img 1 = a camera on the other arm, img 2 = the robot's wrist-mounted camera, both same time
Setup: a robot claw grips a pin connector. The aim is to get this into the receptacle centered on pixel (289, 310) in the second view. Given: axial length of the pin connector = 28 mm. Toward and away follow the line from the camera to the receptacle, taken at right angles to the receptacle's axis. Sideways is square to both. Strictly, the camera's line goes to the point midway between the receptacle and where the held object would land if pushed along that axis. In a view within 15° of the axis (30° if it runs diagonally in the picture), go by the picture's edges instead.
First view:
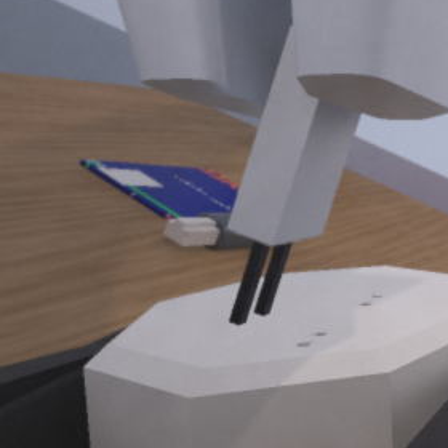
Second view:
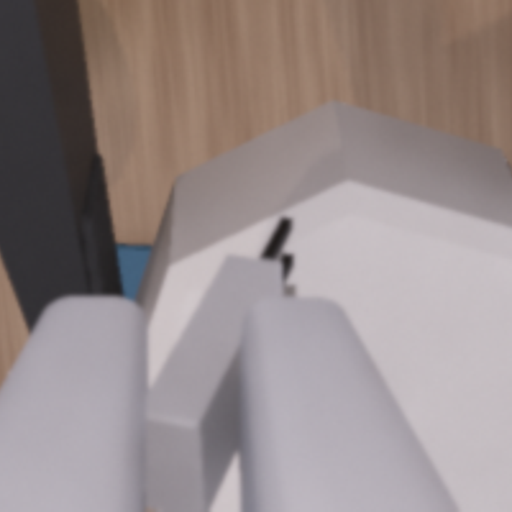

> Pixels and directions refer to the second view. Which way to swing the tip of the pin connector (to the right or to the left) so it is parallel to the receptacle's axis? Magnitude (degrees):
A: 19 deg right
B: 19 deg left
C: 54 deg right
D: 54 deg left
B
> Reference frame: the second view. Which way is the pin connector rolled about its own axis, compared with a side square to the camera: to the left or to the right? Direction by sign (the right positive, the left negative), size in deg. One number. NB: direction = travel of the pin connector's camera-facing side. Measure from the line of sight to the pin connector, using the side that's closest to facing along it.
-25
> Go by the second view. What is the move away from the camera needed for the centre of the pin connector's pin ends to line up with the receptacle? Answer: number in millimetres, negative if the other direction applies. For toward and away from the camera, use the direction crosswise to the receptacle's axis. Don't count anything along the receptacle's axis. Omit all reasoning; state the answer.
10.0
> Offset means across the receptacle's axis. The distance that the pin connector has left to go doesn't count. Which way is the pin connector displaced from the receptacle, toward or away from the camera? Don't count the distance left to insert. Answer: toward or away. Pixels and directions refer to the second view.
toward
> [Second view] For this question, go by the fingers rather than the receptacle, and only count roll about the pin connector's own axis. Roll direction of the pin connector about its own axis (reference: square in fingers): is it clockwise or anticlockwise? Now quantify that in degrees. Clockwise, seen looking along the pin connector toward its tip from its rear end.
anticlockwise, 4 deg
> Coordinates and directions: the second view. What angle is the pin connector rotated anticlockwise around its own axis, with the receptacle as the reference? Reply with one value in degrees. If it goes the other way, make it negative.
-3
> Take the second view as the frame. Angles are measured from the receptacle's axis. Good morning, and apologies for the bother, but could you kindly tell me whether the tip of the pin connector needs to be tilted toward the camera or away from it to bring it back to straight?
Away
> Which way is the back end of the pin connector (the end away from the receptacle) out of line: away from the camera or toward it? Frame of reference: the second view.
Away from the camera
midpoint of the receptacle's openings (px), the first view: (311,338)
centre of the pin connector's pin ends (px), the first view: (249,317)
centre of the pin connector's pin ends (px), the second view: (288,240)
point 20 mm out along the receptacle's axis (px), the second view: (301,454)
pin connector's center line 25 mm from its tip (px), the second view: (186,436)
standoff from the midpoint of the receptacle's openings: 5.6 mm
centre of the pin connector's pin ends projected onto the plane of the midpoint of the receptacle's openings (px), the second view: (285,208)
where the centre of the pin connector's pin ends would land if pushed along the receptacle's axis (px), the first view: (253,373)
